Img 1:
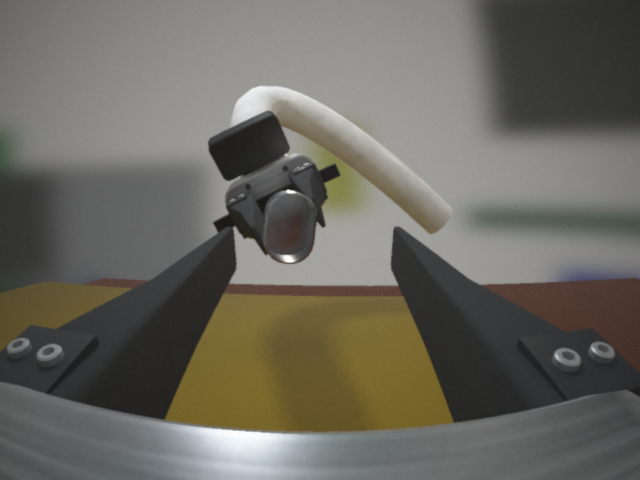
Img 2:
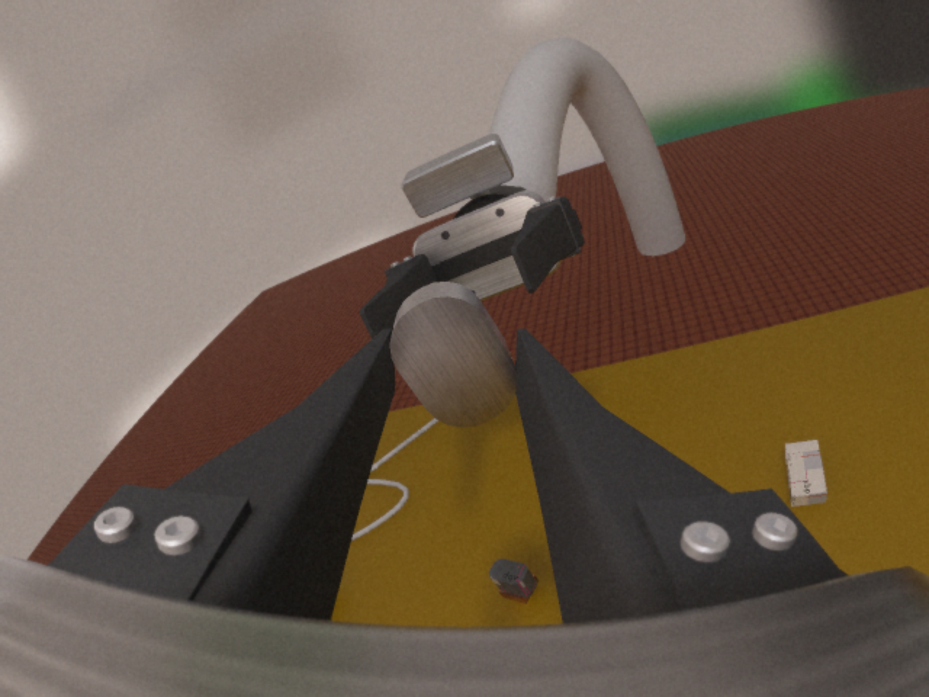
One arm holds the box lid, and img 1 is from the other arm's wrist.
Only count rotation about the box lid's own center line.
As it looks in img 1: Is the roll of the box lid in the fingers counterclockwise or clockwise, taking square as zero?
clockwise
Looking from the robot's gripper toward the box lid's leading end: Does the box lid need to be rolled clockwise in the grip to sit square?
yes
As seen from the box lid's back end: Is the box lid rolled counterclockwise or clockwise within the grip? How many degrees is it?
counterclockwise, 32°
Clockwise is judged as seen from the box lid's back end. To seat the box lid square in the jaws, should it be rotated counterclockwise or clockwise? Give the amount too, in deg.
clockwise, 32°
